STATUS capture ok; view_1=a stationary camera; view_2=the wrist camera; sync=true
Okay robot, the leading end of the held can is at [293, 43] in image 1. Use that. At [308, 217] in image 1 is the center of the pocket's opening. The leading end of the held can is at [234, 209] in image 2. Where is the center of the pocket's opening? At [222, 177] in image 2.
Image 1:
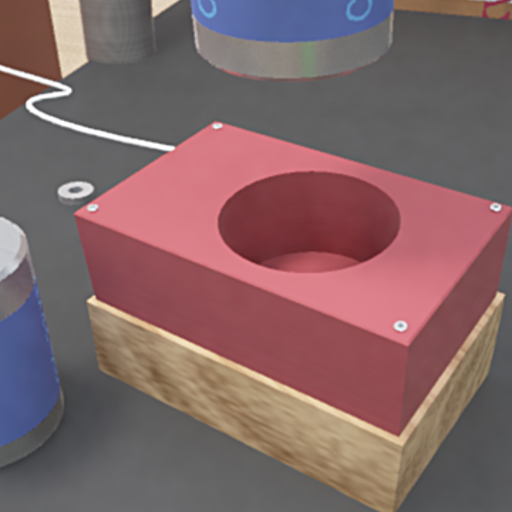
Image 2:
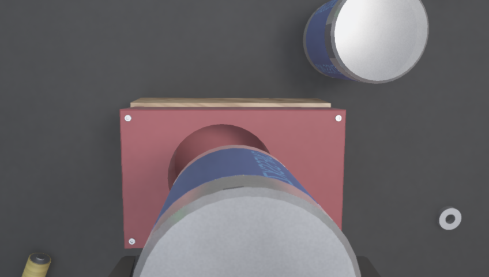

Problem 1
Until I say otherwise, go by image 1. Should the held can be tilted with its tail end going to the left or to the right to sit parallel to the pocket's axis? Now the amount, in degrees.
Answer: 0°
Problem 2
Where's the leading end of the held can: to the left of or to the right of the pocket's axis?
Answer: Left
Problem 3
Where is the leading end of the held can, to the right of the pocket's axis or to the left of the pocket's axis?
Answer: Left
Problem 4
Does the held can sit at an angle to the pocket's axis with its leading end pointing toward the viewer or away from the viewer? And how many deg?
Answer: 0°
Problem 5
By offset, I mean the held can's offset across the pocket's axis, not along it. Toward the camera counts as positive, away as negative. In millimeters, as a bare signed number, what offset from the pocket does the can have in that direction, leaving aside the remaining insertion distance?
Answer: -3.6
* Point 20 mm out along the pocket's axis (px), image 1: [308, 172]
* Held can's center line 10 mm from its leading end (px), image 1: [293, 13]
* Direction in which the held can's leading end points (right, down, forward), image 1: [0.02, 0.76, 0.65]
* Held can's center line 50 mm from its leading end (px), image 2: [241, 251]
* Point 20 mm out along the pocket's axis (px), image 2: [222, 185]
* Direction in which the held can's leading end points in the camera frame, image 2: [-0.07, -0.12, 0.99]
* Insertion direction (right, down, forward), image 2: [-0.07, -0.12, 0.99]
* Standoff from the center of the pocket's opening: 66.9 mm
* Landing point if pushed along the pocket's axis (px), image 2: [230, 178]
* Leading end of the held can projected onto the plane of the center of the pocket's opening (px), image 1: [298, 212]
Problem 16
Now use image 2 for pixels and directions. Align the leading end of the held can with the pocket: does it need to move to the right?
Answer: No
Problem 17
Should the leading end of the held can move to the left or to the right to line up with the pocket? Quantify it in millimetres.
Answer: Left, 5.4 mm
